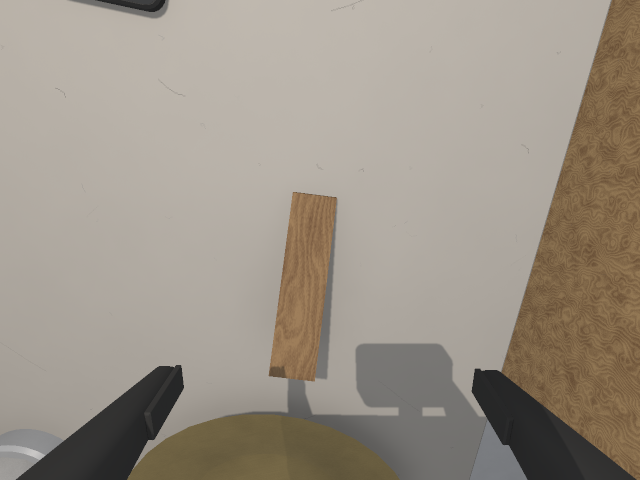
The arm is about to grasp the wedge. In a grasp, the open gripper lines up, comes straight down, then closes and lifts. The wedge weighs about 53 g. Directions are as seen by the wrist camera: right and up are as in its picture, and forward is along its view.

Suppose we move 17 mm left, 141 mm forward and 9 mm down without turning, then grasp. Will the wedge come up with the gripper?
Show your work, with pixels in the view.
Open fingertips: [236, 312] and [363, 313]
Their height above the table: 18 mm
Way in: clear.
The fingers overlap it by 18 mm from their tips.
Width at the pads: 31 mm
Once gripped, the pads press on it about 5° from head-on.
Weight: about 53 g
Center of mass: [301, 302], 8 mm horizontally from the middle of where it's gripped
The pads can hold that.
Answer: Yes
